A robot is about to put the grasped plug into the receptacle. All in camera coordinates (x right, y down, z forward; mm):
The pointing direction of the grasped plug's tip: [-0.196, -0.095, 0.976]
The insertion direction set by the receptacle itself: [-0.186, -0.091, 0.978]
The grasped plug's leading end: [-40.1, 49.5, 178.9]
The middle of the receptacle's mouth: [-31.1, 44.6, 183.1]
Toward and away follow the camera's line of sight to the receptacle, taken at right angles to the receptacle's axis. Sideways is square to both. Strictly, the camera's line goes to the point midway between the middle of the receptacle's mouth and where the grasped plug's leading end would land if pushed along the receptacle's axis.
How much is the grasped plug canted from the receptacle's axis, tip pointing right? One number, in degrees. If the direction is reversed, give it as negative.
-1

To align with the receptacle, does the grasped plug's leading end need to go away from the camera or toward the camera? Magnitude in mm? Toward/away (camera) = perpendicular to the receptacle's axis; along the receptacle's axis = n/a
Toward, 5 mm

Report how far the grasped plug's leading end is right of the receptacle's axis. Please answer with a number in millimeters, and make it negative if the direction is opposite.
-9
